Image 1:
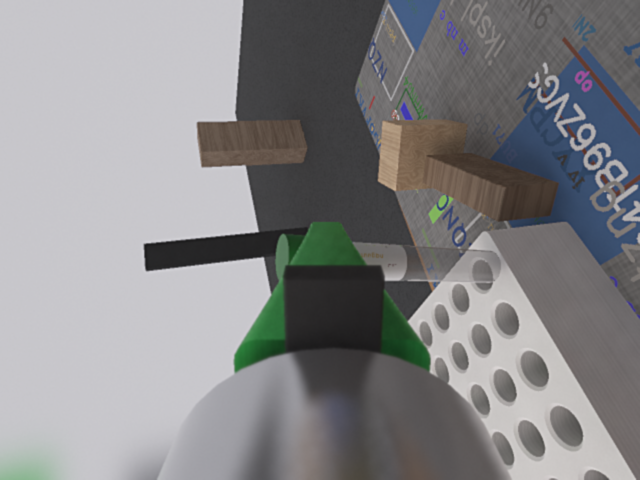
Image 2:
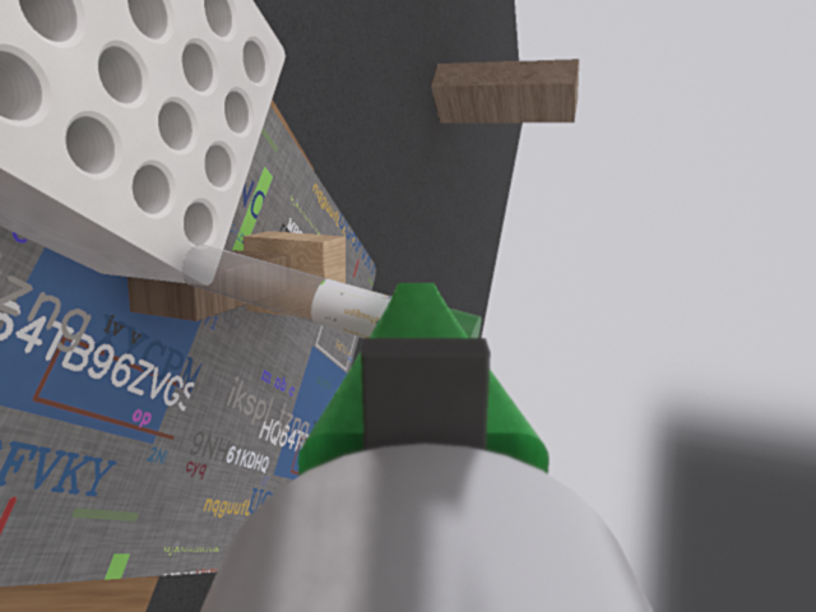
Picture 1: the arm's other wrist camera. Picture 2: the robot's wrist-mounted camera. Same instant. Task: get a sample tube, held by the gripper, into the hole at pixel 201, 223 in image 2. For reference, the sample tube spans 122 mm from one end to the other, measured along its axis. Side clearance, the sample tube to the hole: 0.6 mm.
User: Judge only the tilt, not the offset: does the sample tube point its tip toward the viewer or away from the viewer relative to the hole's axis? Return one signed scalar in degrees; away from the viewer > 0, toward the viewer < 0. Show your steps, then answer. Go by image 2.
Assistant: If it were straight, the sample tube would be seen about 50° from end-on
It's seen about 53° from end-on
Its tail end leans 53 - 50 = 3° away from the viewer, so its tip points toward the viewer
Answer: -3
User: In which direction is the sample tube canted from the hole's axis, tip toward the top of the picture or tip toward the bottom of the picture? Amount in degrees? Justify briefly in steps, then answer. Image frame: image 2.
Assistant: Tip at (195, 264)
50 mm back along its center line: (299, 294)
If it were straight, that would be at (299, 274)
The difference has a component of 20.4 px toward the bottom of the picture
At about 2.52 px/mm, that's 20.4 / 2.52 = 8.1 mm
Its tail end leans asin(8.1 / 50) = 9° that way, so its tip points toward the top of the picture
Answer: 9 degrees up
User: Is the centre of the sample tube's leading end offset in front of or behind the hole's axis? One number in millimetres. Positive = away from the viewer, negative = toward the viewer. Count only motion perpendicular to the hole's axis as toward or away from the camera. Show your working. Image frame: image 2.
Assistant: Image 2: tip at (195, 264), hole at (201, 223)
Image 1: tip at (490, 266), hole at (480, 275)
Let g be the gap along the axis, d the offset away from image 2's camera, and s the offset downward in image 2
s ≈ 17.7 mm
In image 2 it looks -2.0 mm out along the axis: 0.77 g + 0.64 d - 0.03 s = -2.0
In image 1 it looks -4.0 mm across the axis (down is positive): -0.69 d - 0.73 s = -4.0
Solving: g = 8.8 mm, d = -12.9 mm
Answer: -12.9
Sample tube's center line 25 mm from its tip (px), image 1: (453, 265)
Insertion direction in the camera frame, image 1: [0.94, -0.10, 0.31]
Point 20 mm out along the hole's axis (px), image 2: (239, 226)
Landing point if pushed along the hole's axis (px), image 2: (178, 262)
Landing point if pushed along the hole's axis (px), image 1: (503, 264)
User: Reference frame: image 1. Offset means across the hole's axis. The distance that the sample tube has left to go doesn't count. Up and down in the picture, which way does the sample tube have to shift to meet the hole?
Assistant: Down
